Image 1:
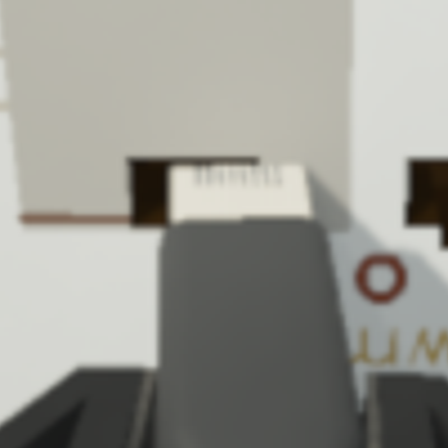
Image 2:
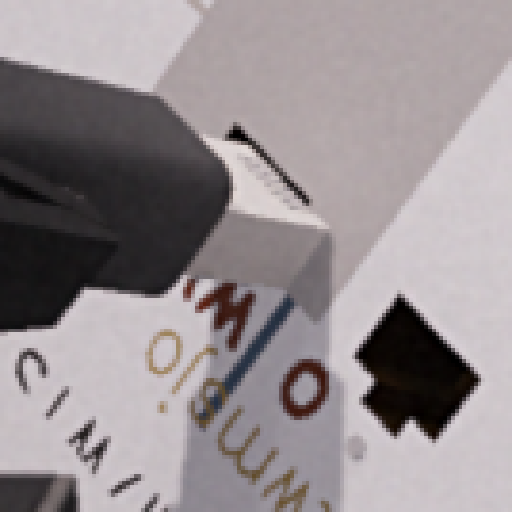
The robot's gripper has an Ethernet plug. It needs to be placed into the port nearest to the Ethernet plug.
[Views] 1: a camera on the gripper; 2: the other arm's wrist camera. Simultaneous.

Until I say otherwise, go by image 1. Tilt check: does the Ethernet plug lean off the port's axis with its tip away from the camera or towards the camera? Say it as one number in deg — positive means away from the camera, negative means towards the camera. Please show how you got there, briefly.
Tip at (237,198)
30 mm back along its center line: (252,389)
If it were straight, that would be at (213,368)
The difference has a component of 15.6 px away from the camera
At about 11.7 px/mm, that's 15.6 / 11.7 = 1.3 mm
Its rear end leans asin(1.3 / 30) = 2° that way, so its tip points towards the camera
=> -2

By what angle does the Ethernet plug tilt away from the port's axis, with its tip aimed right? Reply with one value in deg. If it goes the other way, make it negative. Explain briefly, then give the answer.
Tip at (237,198)
30 mm back along its center line: (252,389)
If it were straight, that would be at (213,368)
The difference has a component of 42.5 px right
At about 13.68 px/mm, that's 42.5 / 13.68 = 3.1 mm
Its rear end leans asin(3.1 / 30) = 6° that way, so its tip points left
=> -6

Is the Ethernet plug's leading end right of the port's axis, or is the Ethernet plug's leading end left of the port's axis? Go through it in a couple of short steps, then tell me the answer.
Tip at (237,198), port at (194,193)
Gap along the axis ≈ 0.9 mm
Pushed straight in, it lands at (237,194)
Its miss has a component of 43.0 px right
Scale that way ≈ 11.04 px/mm
Offset = 43.0 / 11.04 = 3.9 mm
=> right

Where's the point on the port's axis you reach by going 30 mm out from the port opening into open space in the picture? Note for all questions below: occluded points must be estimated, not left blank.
(160,360)

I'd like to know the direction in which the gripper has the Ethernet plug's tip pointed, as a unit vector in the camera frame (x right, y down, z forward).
[-0.06, -0.56, 0.83]

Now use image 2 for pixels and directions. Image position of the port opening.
(250,192)

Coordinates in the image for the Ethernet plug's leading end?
(269,217)

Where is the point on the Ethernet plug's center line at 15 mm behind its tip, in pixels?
(155,196)

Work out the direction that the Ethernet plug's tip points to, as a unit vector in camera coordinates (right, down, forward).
[0.47, 0.03, 0.88]

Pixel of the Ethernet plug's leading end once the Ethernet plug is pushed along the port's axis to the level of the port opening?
(275,219)

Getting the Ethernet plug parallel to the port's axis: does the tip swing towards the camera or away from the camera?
towards
